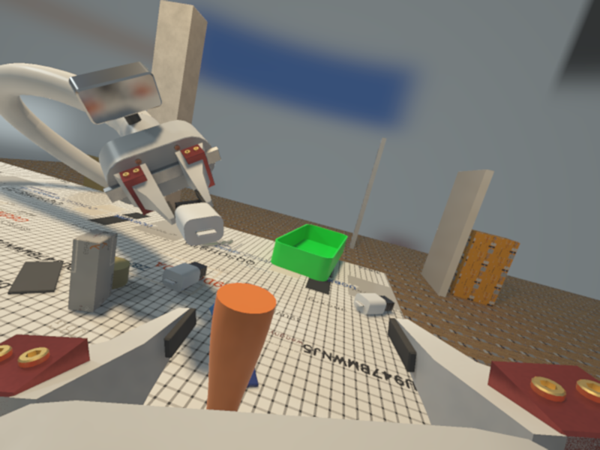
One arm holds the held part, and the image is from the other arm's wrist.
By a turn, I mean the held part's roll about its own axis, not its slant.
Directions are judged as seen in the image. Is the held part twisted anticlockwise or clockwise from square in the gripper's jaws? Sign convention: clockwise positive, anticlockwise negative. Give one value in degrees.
18.2

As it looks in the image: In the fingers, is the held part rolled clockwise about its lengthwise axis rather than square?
yes
